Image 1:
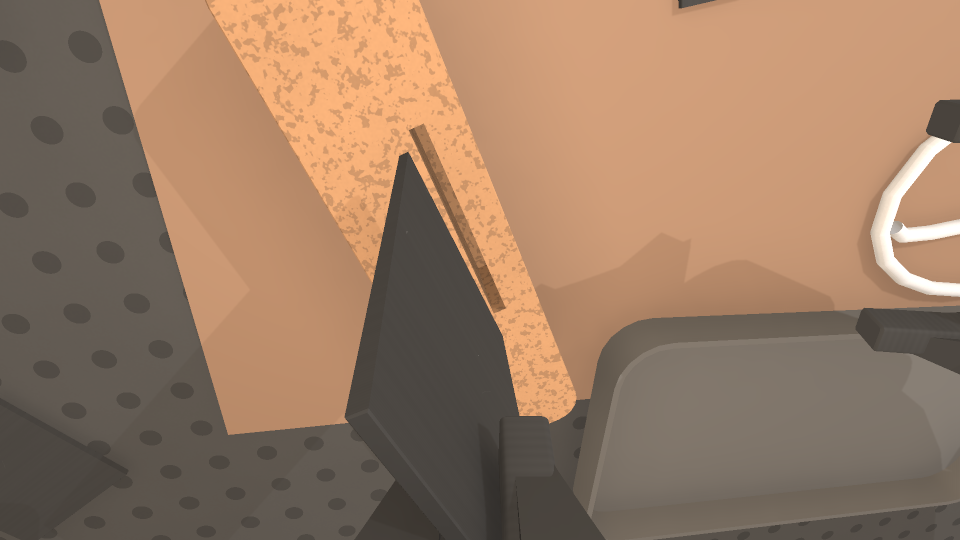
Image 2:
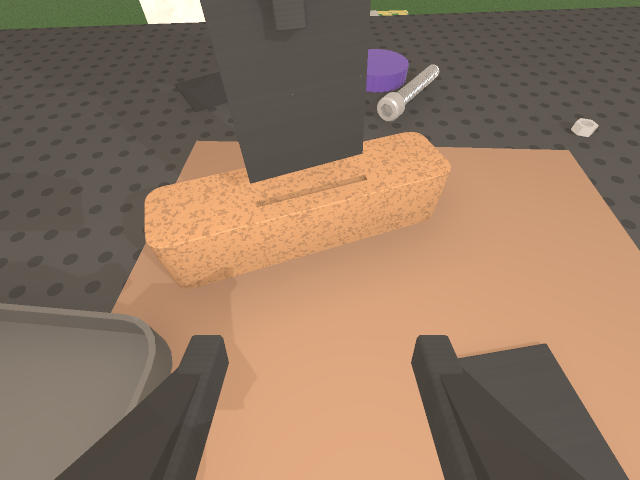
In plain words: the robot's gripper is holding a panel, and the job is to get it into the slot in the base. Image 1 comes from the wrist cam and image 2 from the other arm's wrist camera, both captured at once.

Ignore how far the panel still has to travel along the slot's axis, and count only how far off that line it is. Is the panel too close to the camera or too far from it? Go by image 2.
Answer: Too far
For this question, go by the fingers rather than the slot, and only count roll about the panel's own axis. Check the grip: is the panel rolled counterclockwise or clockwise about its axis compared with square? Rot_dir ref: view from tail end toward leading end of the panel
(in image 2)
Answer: counterclockwise
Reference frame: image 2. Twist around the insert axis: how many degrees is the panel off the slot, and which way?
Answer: 2°, counterclockwise
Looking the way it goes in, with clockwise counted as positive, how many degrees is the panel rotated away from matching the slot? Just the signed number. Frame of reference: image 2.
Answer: -2
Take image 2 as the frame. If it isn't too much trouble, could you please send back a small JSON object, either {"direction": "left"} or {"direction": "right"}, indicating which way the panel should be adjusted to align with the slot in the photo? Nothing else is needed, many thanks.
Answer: {"direction": "right"}
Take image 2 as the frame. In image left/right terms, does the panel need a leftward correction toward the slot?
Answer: No
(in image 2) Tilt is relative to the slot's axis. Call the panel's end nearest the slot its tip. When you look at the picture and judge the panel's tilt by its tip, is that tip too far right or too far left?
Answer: The tip is too far right.
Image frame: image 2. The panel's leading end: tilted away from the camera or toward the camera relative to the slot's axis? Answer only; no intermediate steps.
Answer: toward
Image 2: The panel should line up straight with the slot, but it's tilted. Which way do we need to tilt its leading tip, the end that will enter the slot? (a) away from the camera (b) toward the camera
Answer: a
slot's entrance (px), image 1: (462, 228)
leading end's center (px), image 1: (456, 255)
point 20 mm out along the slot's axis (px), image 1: (473, 261)
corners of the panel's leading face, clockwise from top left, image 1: (399, 156), (408, 152), (502, 334), (494, 337)
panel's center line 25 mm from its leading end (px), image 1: (462, 316)
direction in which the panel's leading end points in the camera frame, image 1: [-0.09, -0.49, 0.87]
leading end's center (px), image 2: (307, 167)
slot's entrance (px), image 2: (313, 190)
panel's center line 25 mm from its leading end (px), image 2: (302, 113)
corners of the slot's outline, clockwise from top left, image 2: (255, 201), (364, 174), (367, 179), (256, 207)
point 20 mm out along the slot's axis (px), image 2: (311, 155)
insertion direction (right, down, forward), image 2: [0.01, 0.61, 0.79]
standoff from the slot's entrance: 11.5 mm
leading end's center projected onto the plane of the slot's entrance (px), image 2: (308, 186)
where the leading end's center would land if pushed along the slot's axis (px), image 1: (451, 236)
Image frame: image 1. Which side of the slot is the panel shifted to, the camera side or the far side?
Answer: The far side, 1.4 mm.
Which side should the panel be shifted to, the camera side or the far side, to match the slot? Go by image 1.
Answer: The camera side, 1.4 mm.
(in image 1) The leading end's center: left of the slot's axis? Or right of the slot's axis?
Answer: left
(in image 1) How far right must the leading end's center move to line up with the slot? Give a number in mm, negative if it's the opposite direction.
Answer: 3.2
